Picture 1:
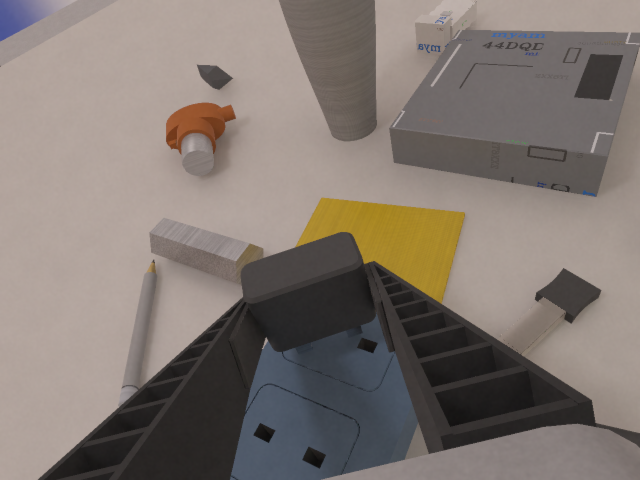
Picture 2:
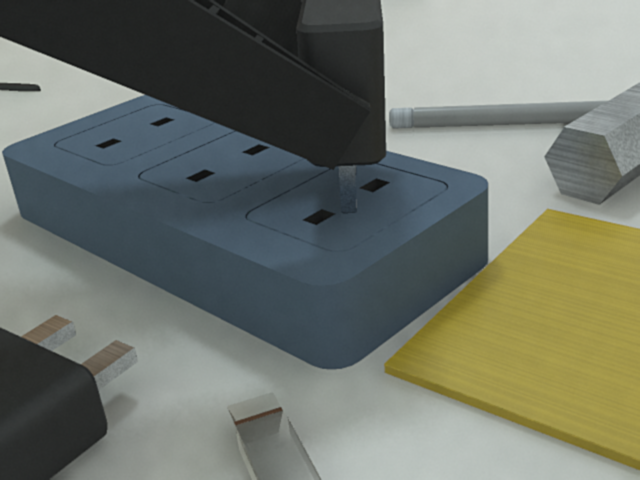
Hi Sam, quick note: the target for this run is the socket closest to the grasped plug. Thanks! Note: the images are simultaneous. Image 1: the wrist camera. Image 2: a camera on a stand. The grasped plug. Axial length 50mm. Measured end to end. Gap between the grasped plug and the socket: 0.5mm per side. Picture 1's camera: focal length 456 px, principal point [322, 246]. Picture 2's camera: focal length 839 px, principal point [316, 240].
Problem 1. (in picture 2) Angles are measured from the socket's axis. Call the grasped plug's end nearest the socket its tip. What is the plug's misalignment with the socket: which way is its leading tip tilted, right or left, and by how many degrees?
Left, 2 degrees
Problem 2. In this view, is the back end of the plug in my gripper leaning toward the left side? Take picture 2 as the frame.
No
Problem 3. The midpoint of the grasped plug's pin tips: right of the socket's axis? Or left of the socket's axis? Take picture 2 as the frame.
right
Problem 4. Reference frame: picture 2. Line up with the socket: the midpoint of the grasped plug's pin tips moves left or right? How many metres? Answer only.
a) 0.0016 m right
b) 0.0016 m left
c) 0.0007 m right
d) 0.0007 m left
d
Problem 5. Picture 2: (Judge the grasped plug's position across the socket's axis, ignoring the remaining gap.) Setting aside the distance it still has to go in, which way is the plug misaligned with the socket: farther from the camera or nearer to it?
Farther
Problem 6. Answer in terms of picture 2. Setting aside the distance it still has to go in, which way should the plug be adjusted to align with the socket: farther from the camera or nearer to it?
Nearer
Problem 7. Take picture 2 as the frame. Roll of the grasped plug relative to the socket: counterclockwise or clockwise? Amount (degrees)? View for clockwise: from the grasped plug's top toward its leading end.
41° counterclockwise
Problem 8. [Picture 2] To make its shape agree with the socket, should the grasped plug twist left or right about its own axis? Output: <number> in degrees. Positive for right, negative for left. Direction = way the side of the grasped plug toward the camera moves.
-41
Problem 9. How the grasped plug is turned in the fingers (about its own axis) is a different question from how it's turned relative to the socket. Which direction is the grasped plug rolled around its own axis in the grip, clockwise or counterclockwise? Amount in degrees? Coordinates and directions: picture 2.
5° counterclockwise
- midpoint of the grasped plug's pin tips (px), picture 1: [329, 340]
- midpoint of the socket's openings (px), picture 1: [343, 337]
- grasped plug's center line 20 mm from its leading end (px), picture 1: [318, 313]
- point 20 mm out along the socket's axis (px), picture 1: [334, 311]
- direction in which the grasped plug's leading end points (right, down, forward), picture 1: [0.23, 0.68, 0.70]
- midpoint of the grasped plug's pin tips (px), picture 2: [349, 189]
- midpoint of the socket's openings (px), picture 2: [347, 200]
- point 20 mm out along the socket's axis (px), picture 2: [341, 129]
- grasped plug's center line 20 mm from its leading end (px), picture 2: [346, 119]
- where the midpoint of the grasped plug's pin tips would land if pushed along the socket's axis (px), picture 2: [349, 190]
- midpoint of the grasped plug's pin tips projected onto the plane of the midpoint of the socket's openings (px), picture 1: [330, 341]
